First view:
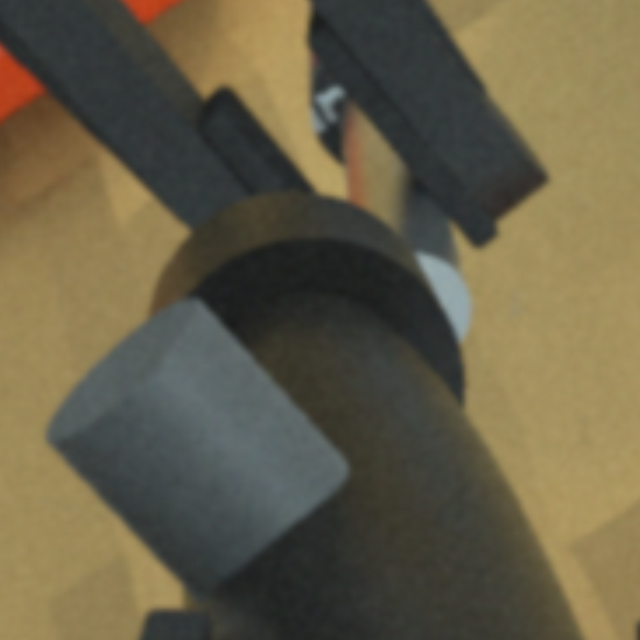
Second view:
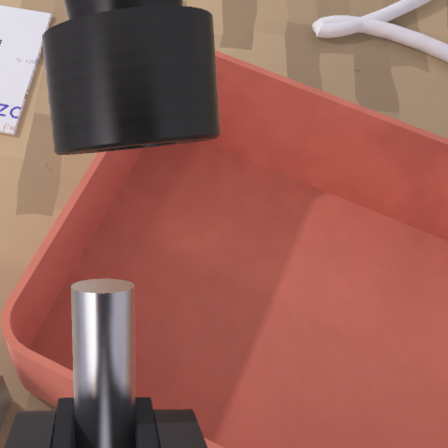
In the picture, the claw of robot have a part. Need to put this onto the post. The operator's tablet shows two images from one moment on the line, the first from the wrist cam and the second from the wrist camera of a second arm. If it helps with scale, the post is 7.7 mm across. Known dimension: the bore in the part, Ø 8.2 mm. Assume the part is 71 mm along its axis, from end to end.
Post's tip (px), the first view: (412, 310)
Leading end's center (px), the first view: (292, 332)
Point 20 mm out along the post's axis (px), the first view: (428, 415)
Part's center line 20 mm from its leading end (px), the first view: (323, 446)
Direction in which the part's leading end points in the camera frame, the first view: [-0.12, -0.15, 0.98]
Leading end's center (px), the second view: (136, 146)
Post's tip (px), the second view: (102, 285)
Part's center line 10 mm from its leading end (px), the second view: (127, 44)
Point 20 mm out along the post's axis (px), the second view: (100, 113)
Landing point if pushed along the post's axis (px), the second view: (136, 301)
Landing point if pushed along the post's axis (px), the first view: (294, 255)
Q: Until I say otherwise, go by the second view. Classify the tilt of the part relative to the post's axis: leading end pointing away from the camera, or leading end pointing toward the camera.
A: Toward
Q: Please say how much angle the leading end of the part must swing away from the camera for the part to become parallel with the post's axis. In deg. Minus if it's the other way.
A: 2
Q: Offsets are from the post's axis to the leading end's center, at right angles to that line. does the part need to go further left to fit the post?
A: yes
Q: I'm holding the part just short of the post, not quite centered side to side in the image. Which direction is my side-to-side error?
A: Rightward.
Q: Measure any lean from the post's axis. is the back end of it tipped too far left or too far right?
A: left
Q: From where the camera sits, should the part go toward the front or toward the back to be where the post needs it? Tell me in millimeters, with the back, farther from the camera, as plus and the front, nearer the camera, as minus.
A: +7.6 mm
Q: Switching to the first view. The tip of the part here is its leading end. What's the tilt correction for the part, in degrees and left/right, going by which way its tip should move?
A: 5° right
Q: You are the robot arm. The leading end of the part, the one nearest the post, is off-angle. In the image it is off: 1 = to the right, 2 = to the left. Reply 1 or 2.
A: 2
